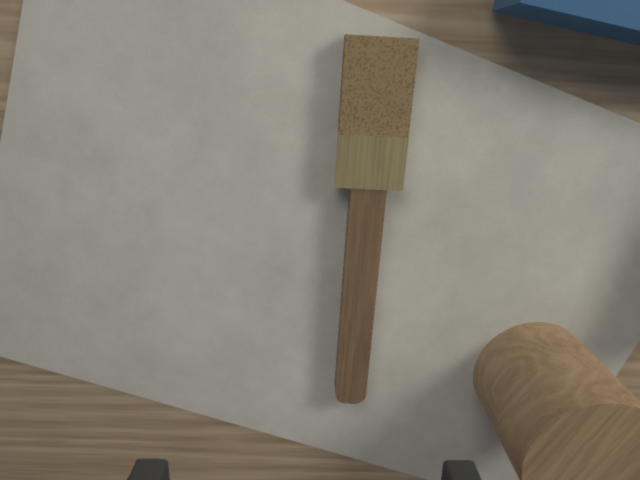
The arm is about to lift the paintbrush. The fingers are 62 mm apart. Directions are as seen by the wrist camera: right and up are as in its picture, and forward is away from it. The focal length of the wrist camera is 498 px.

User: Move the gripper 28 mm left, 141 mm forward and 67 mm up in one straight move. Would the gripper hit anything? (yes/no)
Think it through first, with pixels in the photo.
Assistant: Path of the gripper's tip: (306, 472) to (259, 213)
Height above the table: 166 mm to 10 mm
Nothing is in the way.
Answer: no

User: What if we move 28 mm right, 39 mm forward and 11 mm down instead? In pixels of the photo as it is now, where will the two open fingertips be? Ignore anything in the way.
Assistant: (299, 446) and (500, 447)

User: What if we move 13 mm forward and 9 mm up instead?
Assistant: (185, 410) and (428, 411)
